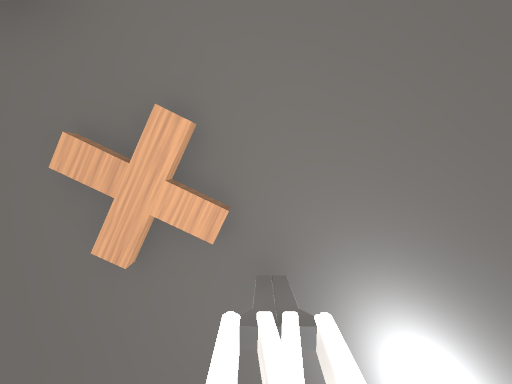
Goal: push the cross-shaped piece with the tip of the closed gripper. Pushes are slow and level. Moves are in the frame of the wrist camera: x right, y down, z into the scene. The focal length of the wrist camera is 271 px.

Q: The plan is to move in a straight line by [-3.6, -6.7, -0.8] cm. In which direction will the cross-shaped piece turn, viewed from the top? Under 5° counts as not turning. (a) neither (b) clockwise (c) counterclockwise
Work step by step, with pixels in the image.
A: The push goes from [271, 283] to [209, 171].
In the image, it goes mostly up.
The center of mass is at [144, 188].
The push's line passes right of the center of mass.
Pushing up, right of the center of mass, turns it counterclockwise.
Answer: c

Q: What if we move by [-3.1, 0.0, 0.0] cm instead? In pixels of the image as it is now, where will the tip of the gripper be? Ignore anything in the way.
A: [219, 283]

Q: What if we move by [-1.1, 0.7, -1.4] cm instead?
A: [253, 304]
